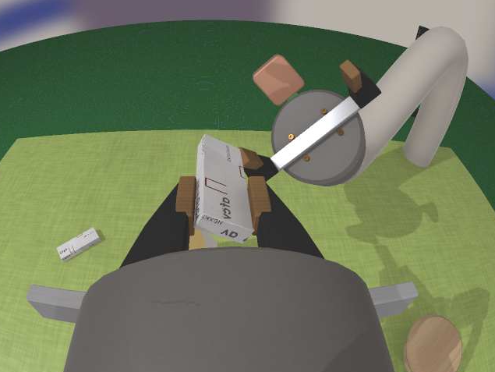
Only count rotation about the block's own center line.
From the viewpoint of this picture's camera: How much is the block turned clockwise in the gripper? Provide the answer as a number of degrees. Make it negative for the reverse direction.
27
